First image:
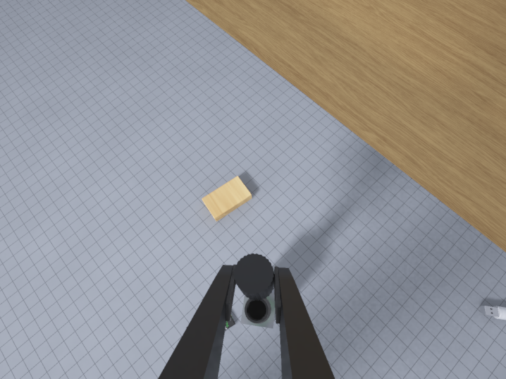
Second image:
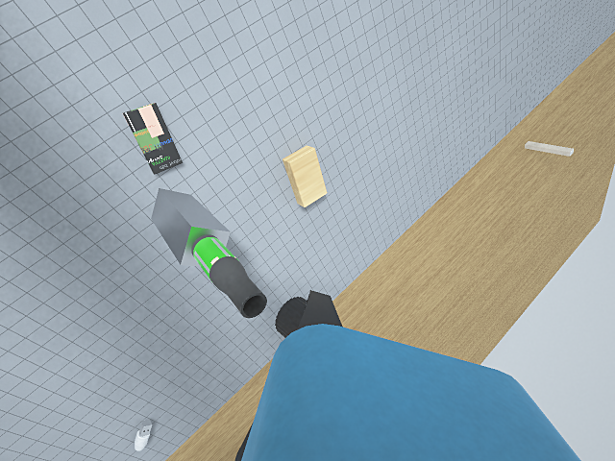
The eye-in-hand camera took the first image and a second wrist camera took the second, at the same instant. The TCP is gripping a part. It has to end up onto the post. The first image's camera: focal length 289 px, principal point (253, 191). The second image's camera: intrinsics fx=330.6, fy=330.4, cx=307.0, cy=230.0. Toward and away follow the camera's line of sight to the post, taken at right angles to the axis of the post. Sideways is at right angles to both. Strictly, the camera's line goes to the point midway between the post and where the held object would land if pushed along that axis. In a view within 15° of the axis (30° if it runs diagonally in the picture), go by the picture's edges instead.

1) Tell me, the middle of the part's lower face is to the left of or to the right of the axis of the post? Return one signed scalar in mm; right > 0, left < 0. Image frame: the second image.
10
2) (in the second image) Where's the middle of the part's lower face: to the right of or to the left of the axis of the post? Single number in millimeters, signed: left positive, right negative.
-10
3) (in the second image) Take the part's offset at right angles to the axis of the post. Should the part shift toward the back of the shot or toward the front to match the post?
Toward the front
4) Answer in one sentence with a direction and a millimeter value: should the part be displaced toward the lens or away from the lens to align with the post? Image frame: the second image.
It should be displaced 10 mm toward the lens.
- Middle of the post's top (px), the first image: (256, 310)
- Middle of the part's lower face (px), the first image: (257, 282)
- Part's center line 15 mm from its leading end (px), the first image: (254, 276)
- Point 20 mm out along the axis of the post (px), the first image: (255, 310)
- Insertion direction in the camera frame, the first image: [0.04, 0.36, 0.93]
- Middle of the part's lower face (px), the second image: (291, 315)
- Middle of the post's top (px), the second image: (254, 305)
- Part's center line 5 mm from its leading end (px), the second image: (298, 320)
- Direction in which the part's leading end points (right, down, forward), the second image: [-0.67, -0.32, 0.67]
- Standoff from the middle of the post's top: 11 mm
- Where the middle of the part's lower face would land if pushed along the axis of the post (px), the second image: (279, 303)
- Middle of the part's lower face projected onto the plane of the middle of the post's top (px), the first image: (257, 283)
